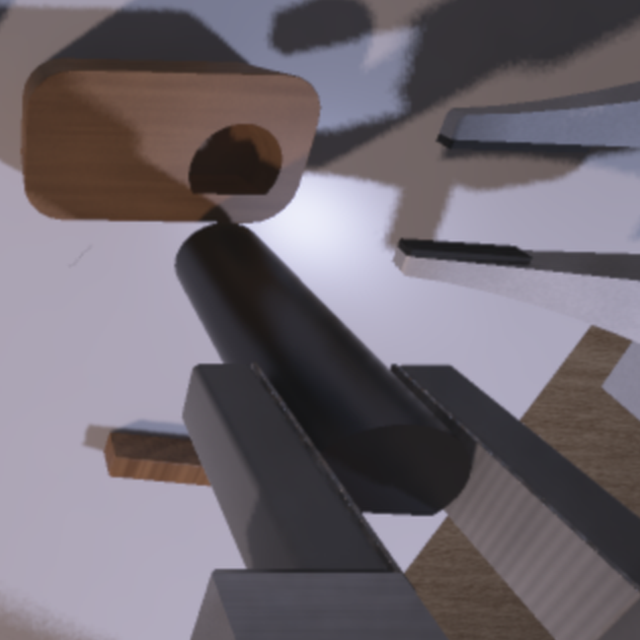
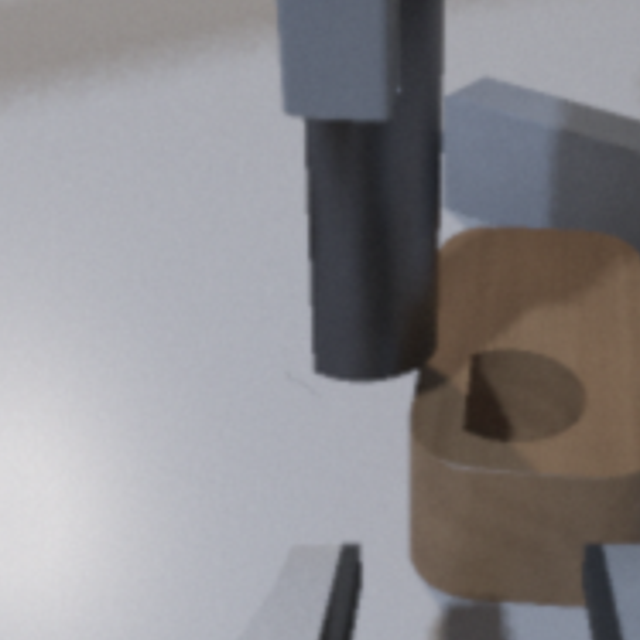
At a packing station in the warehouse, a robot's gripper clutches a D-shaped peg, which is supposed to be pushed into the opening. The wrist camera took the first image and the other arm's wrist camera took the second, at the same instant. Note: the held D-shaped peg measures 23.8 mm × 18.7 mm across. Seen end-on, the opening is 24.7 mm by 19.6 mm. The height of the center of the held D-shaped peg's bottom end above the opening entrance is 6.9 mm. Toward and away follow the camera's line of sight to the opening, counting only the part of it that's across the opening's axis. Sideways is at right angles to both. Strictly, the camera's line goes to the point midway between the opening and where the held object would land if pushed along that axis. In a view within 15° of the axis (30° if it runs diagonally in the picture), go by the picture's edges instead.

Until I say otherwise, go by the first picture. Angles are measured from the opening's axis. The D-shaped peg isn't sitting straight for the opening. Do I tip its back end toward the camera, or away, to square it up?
Away
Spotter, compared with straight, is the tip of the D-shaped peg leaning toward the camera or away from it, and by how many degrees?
Away from the camera, 2.2°
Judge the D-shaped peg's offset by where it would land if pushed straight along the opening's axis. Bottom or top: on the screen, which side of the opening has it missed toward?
bottom
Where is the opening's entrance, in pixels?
[235, 169]
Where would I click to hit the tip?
[218, 261]
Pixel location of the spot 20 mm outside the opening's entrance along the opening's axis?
[273, 197]
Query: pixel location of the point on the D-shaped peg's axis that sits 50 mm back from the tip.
[320, 399]
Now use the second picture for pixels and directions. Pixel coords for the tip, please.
[365, 341]
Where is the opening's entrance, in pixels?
[511, 393]
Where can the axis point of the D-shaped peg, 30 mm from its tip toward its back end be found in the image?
[363, 173]
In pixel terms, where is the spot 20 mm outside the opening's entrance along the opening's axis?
[517, 290]
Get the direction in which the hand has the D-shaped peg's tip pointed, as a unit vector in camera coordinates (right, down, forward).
[-0.03, 0.90, 0.43]
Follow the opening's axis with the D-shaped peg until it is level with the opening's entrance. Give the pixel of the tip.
[366, 375]
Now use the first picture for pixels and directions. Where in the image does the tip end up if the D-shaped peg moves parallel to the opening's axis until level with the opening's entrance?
[208, 249]
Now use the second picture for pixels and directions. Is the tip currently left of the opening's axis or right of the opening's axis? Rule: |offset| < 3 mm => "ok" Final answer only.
left
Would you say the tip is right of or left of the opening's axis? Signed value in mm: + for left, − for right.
23.9
